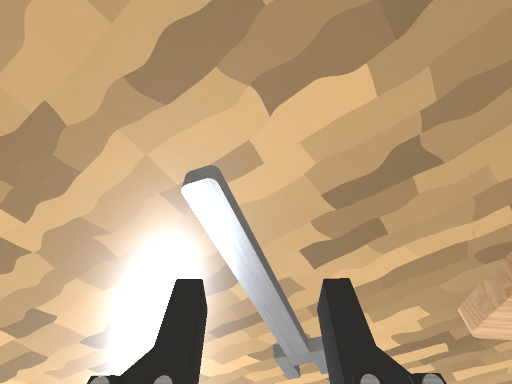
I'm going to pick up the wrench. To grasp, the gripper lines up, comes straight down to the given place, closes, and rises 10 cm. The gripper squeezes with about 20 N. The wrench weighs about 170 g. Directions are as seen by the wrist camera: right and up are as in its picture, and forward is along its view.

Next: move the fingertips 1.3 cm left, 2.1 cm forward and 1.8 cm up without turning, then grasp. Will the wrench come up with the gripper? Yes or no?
Yes

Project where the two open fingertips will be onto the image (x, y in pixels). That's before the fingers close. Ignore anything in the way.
[182, 234] and [277, 233]

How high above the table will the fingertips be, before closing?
0.6 cm

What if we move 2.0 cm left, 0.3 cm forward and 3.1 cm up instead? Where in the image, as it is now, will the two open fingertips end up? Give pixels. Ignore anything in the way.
[149, 204] and [260, 203]

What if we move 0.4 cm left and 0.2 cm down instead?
[192, 301] and [307, 301]

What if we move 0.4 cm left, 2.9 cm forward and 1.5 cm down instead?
[206, 309] and [296, 308]

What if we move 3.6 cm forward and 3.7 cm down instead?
[218, 350] and [303, 350]

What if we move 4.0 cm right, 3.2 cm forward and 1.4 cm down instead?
[308, 302] and [396, 302]

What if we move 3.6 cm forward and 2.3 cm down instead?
[218, 319] and [303, 318]

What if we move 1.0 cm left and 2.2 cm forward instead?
[189, 278] and [285, 278]
